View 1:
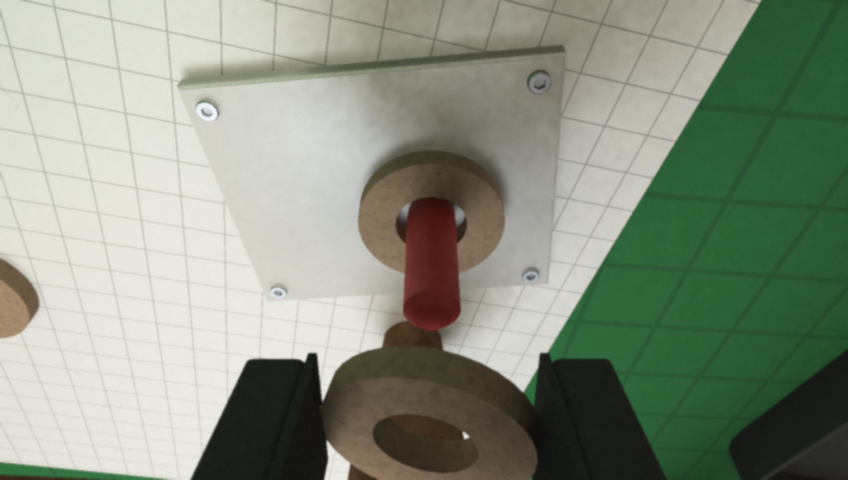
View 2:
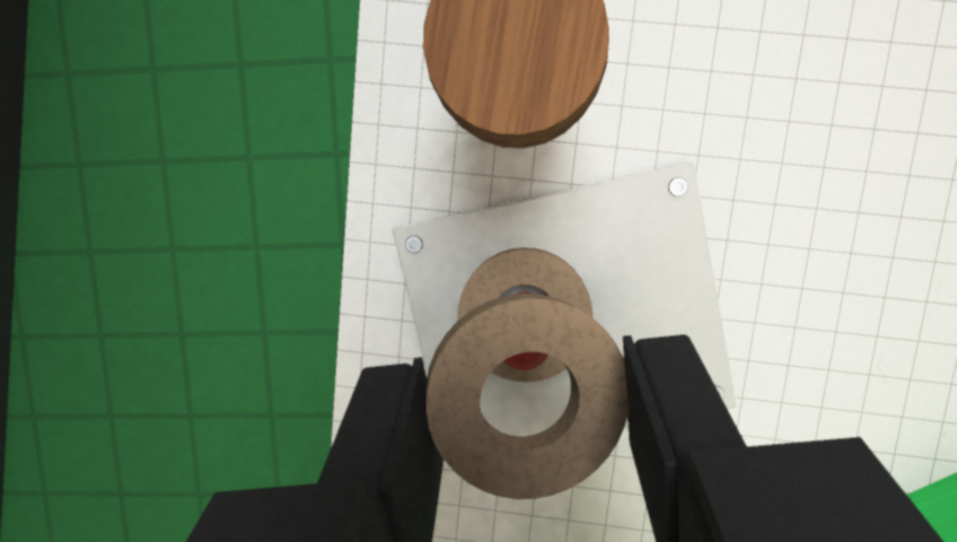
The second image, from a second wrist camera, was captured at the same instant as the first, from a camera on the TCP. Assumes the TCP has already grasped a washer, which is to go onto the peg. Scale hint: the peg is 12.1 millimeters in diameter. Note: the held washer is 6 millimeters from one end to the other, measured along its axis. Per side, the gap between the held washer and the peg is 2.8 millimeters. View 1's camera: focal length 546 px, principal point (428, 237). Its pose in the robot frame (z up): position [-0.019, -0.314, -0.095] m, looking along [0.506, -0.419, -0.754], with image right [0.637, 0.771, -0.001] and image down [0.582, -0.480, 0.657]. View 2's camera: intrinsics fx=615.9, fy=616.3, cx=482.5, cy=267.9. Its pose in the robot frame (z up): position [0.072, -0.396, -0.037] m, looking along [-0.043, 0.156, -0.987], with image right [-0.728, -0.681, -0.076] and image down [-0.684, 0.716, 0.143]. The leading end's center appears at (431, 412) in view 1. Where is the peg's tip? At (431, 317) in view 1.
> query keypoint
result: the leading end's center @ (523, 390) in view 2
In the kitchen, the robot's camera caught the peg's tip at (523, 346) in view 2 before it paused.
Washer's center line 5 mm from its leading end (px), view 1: (425, 439)
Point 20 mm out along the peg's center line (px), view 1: (432, 403)
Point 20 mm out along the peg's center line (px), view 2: (522, 374)
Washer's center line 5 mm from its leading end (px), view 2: (529, 399)
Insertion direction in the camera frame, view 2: [0.08, -0.14, 0.99]
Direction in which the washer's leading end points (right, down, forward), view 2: [-0.12, -0.12, 0.99]
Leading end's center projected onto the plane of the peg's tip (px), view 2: (525, 355)
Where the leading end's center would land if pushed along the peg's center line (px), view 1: (431, 311)
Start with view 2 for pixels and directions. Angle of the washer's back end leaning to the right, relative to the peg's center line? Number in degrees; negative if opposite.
11.4
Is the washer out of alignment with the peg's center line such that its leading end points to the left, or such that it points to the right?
Left
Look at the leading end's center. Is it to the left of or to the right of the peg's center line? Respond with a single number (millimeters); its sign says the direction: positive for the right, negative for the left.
0
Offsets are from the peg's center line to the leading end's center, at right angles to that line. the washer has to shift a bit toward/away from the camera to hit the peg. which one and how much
toward, 2 mm
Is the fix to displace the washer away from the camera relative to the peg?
No
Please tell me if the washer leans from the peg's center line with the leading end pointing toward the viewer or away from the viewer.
Away
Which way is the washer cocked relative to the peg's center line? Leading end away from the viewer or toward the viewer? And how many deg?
1.7 deg away
